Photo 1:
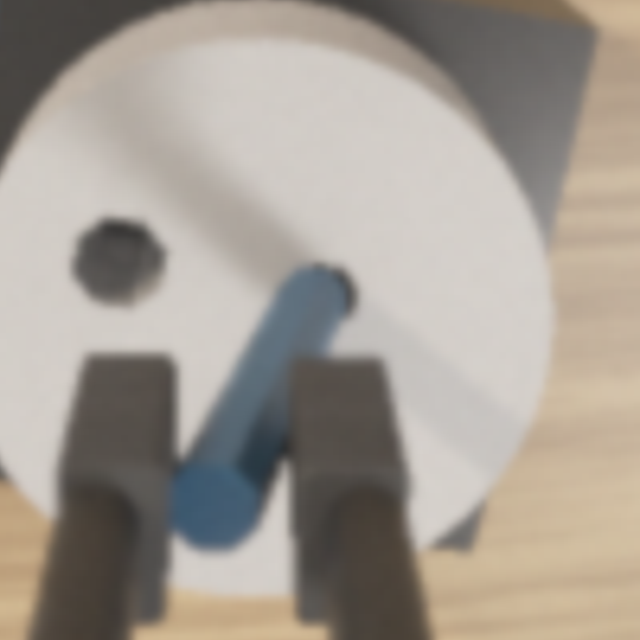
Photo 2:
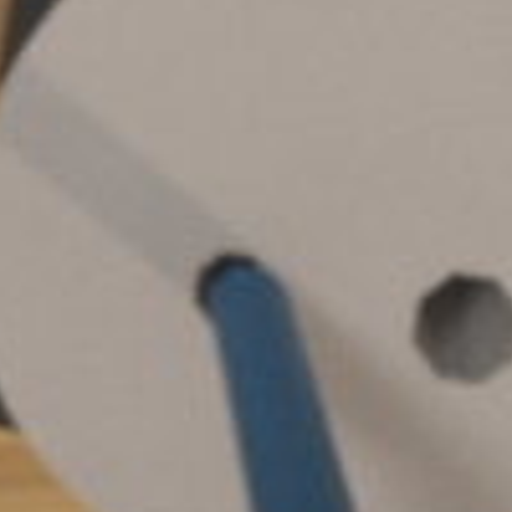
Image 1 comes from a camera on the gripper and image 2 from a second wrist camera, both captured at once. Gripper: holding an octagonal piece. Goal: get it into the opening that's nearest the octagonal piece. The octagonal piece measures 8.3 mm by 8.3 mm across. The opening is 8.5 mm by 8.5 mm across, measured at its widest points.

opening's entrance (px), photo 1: [324, 296]
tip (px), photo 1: [311, 299]
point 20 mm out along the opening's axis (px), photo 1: [332, 354]
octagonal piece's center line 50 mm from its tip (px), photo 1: [247, 434]
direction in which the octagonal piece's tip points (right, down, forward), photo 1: [0.19, -0.31, 0.93]
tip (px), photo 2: [247, 302]
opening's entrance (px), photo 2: [232, 291]
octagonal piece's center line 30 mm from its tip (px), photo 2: [290, 468]
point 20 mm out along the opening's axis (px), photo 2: [223, 378]
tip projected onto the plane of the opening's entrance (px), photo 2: [248, 294]
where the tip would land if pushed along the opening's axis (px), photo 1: [311, 293]
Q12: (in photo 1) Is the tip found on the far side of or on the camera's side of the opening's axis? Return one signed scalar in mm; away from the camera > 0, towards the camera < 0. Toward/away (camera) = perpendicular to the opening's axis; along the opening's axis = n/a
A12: -0.5
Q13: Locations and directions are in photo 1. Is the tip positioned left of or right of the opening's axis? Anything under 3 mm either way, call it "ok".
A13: ok
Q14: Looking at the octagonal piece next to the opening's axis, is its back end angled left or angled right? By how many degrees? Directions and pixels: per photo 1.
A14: left, 9 degrees
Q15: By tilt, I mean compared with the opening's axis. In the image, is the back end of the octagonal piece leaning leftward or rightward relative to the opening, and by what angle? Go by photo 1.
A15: Leftward, 9°
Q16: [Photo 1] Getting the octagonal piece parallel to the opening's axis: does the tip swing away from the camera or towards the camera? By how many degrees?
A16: towards, 6 degrees
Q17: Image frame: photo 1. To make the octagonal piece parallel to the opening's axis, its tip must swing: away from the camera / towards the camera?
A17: towards
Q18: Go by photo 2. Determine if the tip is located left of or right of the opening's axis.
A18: right
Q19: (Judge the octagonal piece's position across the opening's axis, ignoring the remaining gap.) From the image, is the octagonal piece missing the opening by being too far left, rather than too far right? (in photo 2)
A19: No
